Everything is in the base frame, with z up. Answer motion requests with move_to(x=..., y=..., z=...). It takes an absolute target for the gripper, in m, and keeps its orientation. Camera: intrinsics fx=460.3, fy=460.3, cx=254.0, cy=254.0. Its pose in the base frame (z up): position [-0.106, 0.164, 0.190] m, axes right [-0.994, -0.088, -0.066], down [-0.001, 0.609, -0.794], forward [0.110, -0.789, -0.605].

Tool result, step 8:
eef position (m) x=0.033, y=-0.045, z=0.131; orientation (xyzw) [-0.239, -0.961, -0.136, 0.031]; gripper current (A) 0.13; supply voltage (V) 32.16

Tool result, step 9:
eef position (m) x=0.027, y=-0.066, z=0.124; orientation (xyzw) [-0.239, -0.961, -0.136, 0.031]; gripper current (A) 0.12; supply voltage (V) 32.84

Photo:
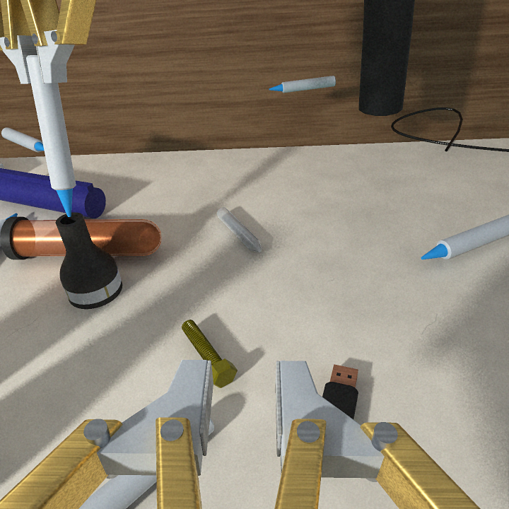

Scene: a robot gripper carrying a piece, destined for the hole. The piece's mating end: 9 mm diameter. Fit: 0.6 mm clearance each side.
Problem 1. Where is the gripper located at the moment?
x=0.027, y=-0.066, z=0.124
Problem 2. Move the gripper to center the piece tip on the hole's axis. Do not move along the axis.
move_to(x=0.027, y=-0.065, z=0.124)
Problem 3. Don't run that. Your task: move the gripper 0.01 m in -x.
move_to(x=0.017, y=-0.066, z=0.124)
